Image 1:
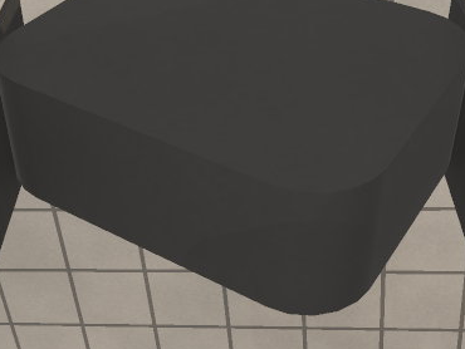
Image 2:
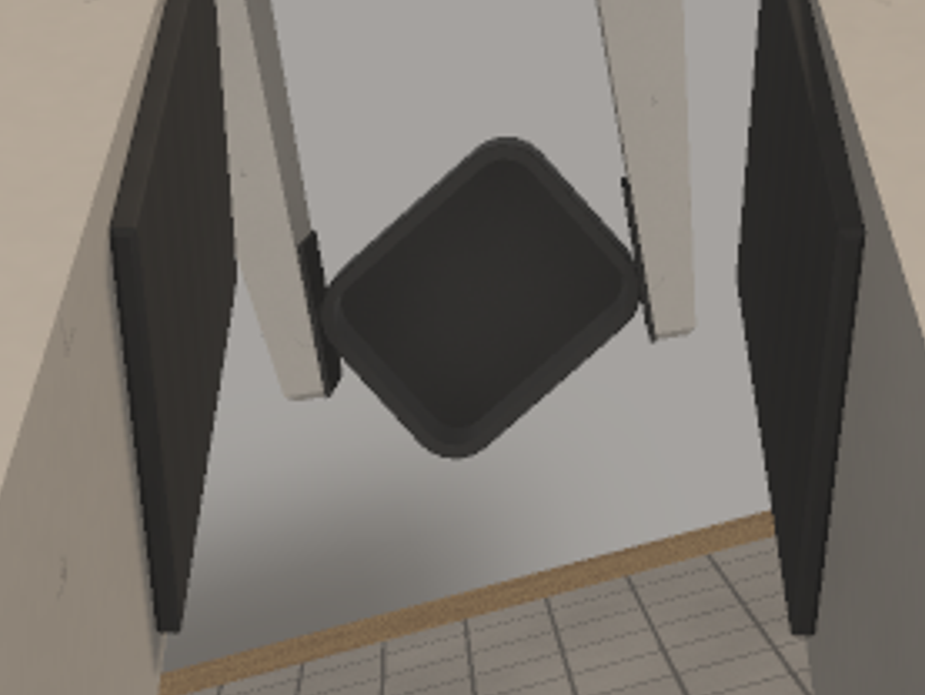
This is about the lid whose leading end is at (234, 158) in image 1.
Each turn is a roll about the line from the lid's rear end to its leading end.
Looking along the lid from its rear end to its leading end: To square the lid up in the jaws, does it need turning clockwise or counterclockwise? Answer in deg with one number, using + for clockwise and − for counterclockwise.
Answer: -31.8
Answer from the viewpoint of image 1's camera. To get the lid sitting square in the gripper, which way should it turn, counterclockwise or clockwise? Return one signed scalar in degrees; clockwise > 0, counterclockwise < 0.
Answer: -31.8
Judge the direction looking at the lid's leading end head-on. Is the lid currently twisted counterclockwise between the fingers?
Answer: yes
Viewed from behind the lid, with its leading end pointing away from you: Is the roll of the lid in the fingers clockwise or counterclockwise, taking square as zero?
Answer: clockwise
